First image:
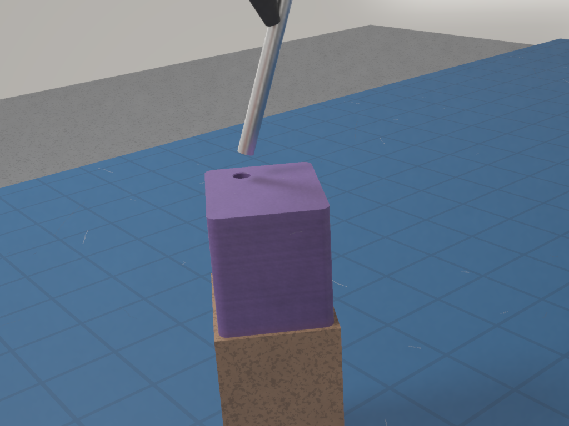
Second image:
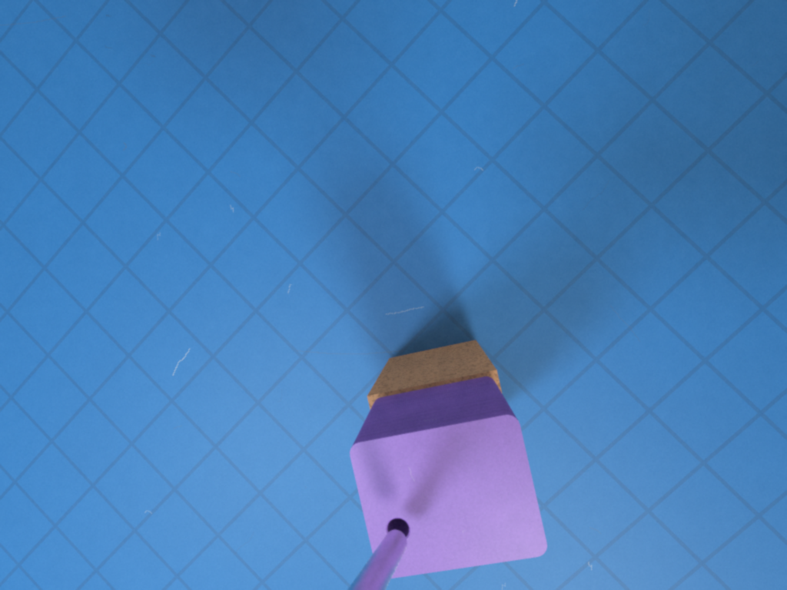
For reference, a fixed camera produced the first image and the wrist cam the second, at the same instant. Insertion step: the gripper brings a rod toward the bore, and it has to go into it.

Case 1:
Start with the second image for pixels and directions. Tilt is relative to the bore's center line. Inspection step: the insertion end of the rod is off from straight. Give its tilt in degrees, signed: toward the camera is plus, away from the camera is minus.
-16°

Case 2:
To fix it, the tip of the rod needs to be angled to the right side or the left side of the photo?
It needs to be angled to the left side.

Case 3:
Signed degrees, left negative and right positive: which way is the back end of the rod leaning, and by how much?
-8°

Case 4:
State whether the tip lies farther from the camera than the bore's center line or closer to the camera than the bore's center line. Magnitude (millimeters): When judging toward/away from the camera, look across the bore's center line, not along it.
Closer, 2.1 mm

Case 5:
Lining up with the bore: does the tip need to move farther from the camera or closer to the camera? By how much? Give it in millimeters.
Farther, 2.1 mm

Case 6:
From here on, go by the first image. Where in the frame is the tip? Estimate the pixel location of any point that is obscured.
[245, 152]

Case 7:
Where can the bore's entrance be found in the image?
[242, 175]

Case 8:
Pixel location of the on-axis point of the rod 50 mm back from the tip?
[278, 20]

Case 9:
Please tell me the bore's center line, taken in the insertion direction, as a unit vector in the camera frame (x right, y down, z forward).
[0.06, 0.92, 0.39]

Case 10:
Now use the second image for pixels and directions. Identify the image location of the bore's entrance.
[398, 529]

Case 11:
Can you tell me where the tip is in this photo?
[395, 542]

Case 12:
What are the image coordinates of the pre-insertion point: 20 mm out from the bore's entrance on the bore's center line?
[390, 580]

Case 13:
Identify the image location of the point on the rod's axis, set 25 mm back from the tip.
[372, 581]

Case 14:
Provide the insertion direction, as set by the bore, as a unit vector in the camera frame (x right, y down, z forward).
[0.10, -0.03, 0.99]

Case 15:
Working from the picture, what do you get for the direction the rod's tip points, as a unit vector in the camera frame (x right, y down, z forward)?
[0.21, 0.26, 0.94]

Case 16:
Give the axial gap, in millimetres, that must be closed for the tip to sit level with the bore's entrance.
9.0 mm

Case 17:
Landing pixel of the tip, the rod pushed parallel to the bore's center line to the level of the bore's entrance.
[398, 522]

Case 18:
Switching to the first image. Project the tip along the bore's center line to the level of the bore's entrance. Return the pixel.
[247, 175]
